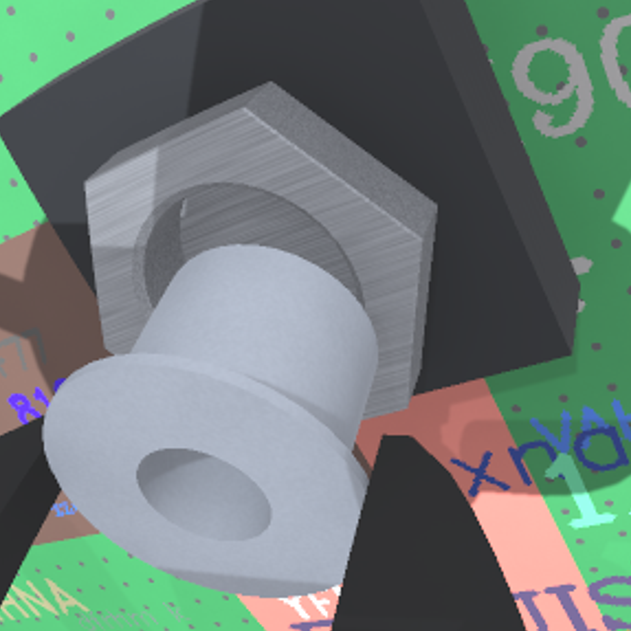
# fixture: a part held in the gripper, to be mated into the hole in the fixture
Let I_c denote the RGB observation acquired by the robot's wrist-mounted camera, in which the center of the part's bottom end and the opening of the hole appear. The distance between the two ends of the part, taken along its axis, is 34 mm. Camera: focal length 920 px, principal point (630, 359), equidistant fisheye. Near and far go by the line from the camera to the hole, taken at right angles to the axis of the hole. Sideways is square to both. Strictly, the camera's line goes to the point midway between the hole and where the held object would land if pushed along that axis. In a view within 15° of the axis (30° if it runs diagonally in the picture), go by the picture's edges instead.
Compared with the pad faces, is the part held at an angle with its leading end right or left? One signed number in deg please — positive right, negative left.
3
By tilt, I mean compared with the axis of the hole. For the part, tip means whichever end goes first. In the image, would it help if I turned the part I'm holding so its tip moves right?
Yes
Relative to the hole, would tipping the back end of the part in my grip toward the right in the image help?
No
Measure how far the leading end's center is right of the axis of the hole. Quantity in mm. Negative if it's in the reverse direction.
7.1
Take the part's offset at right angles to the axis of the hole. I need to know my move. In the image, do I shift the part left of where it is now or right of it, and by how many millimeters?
Left of it, 7.1 mm
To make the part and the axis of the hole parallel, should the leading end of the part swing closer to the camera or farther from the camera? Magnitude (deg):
Farther, 5 degrees
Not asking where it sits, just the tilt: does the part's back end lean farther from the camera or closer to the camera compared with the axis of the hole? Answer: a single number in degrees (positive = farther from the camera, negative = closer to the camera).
5
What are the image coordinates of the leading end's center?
(268, 337)
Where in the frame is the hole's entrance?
(243, 299)
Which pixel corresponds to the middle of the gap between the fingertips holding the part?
(220, 443)
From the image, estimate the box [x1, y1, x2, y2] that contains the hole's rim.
[139, 191, 355, 393]
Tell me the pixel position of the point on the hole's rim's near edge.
(295, 214)
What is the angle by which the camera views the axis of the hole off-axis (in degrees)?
40 degrees
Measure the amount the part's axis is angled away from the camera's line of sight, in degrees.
46 degrees
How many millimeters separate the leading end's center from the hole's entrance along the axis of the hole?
8.6 mm
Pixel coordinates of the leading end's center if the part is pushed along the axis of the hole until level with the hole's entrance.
(285, 309)
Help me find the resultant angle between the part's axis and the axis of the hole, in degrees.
7 degrees
